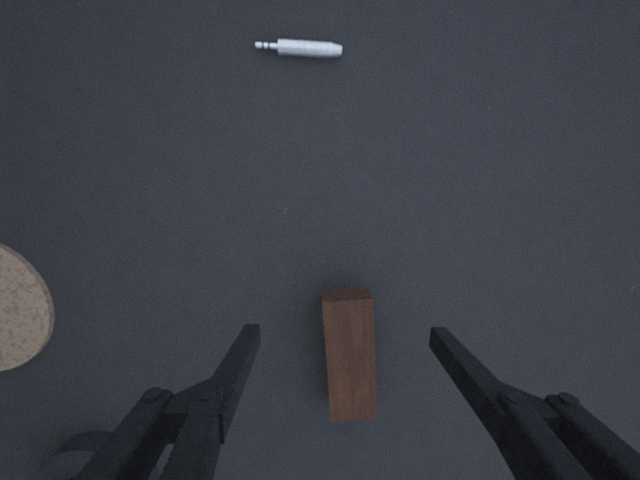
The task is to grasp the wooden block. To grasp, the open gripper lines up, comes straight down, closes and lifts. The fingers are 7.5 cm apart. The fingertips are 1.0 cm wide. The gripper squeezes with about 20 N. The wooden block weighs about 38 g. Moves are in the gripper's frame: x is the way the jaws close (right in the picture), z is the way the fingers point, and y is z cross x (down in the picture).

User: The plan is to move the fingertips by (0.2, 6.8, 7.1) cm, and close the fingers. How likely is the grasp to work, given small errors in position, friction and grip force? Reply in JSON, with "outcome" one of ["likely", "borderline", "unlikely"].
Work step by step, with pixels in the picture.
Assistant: Open fingertips: (284, 367) and (385, 368)
Their height above the table: 0.6 cm
Way in: clear.
The fingers overlap it by 1.5 cm from their tips.
Width at the pads: 3.3 cm
Once gripped, the pads press on it head-on.
Weight: about 38 g
Center of mass: (349, 353), 1.5 cm horizontally from the middle of where it's gripped
The pads can hold that.
Answer: {"outcome": "likely"}

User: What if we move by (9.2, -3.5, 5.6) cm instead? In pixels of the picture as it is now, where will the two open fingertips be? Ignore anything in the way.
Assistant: (426, 237) and (546, 239)

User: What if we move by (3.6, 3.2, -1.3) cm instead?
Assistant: (340, 423) and (518, 425)

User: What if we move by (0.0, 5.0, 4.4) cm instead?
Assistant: (276, 370) and (394, 372)

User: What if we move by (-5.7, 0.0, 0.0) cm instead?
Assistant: (129, 332) and (300, 335)
